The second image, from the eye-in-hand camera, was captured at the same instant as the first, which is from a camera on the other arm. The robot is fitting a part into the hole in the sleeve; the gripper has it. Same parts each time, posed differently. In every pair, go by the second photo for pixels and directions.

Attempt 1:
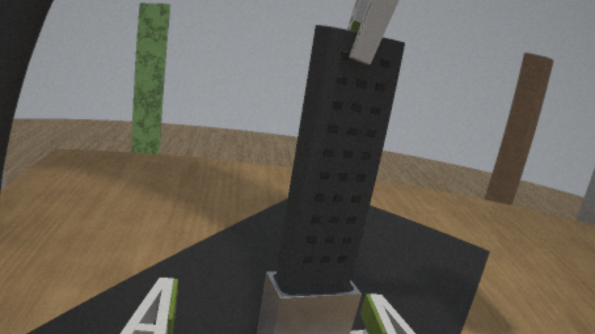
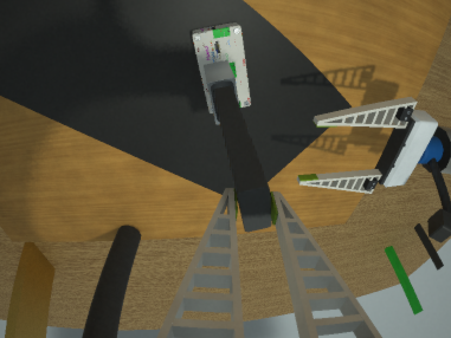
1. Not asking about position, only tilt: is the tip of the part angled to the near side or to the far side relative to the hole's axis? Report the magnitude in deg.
0°
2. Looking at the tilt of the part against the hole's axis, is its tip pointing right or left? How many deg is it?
0°
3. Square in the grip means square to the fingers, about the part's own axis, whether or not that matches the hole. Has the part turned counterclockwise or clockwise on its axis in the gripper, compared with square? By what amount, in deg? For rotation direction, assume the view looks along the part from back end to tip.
15° counterclockwise

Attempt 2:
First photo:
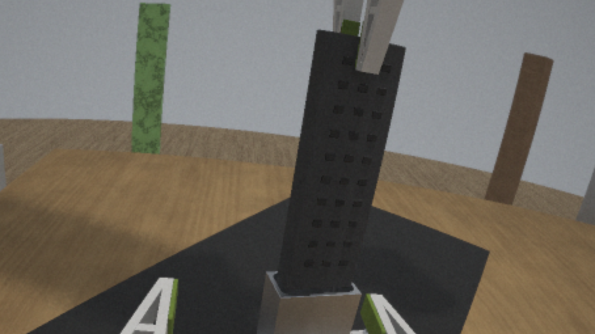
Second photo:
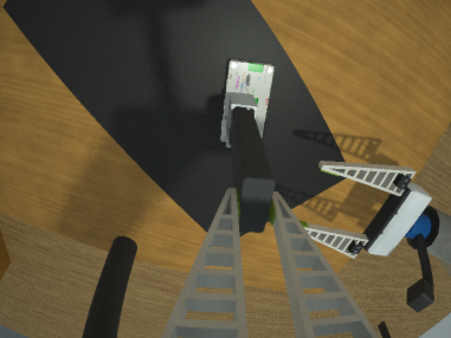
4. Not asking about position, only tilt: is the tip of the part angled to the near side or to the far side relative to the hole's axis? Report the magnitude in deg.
0°
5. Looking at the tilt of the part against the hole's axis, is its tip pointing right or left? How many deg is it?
0°
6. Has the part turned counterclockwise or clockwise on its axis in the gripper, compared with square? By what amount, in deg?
0°

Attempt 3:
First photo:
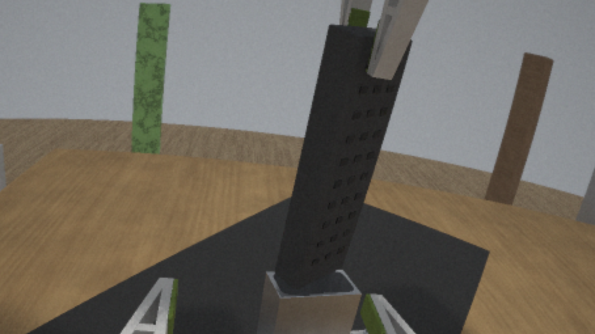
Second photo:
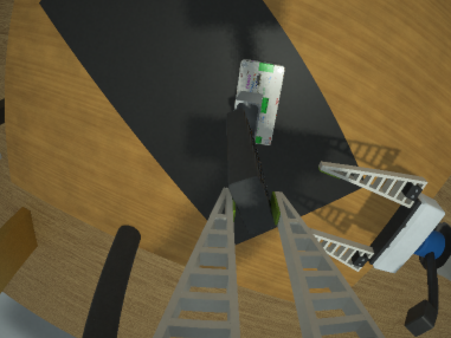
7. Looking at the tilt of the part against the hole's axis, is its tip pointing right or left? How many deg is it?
10° left
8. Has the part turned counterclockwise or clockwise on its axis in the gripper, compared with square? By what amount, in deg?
26° counterclockwise

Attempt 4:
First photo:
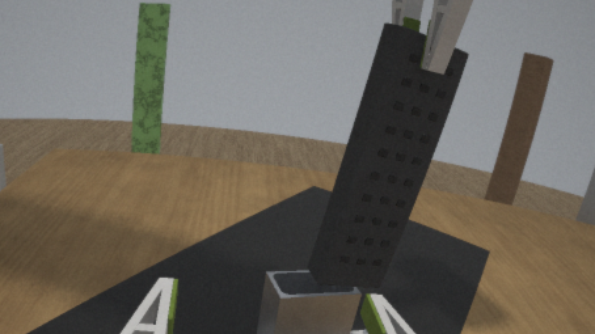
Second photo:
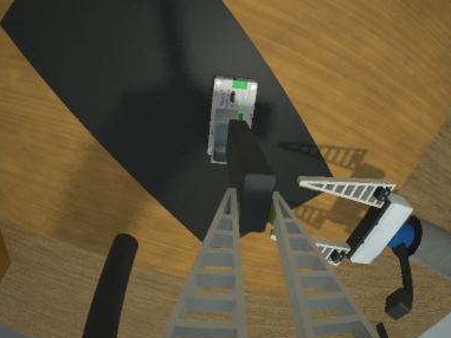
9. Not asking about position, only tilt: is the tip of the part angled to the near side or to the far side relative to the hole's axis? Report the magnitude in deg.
5° to the far side
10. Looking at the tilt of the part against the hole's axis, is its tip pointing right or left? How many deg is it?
3° left
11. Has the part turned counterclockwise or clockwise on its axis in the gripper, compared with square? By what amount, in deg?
0°

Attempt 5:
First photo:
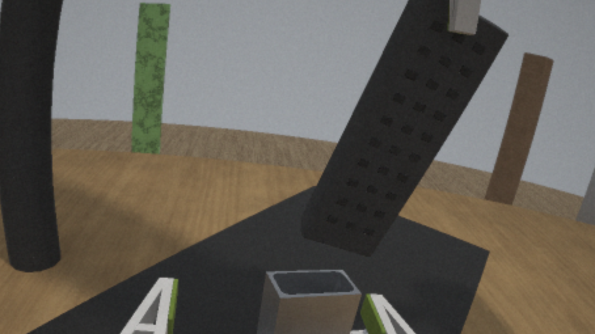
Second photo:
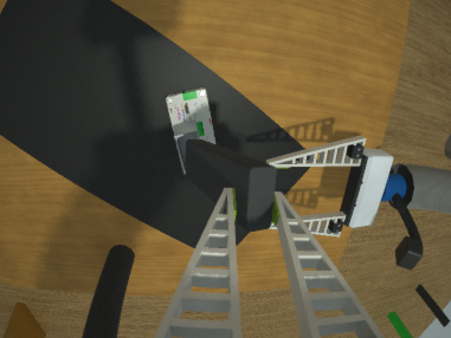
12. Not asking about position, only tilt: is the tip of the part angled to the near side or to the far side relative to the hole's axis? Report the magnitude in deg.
10° to the far side
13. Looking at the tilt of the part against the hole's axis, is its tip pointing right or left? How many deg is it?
16° left
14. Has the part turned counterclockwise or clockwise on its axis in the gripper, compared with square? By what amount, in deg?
3° counterclockwise

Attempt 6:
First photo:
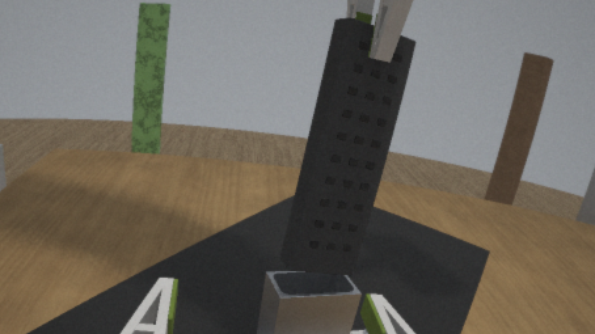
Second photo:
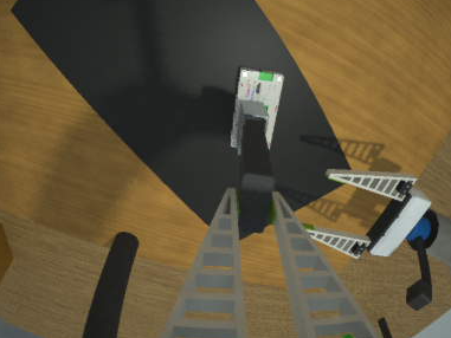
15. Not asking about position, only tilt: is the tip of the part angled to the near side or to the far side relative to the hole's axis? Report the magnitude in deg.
8° to the far side
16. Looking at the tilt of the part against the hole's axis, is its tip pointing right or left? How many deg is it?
3° right
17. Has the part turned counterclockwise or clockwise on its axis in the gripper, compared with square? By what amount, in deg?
0°
